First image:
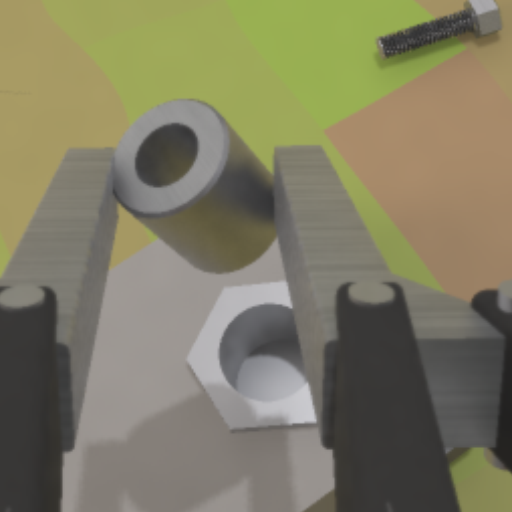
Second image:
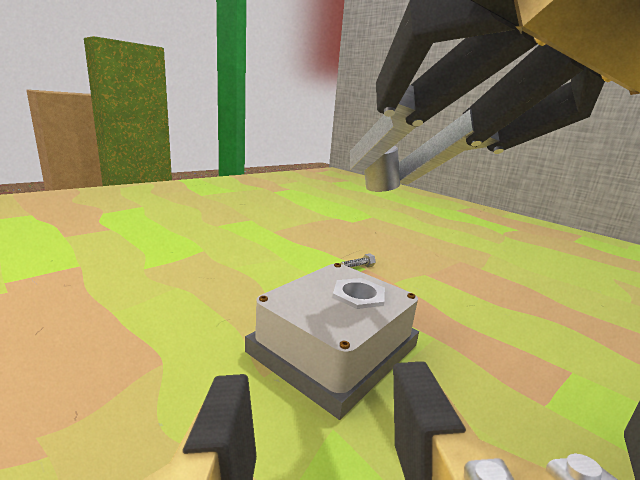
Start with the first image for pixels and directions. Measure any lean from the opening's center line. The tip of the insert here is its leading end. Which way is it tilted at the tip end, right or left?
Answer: right

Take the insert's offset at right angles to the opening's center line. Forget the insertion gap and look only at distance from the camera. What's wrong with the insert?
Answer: Too close to the camera.

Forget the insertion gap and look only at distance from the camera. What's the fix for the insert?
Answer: Move it away from the camera.

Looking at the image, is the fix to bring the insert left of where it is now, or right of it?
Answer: The fix is to bring it left.

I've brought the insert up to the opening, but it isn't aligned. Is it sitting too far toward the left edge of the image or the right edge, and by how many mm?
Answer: The right edge, 2.7 mm
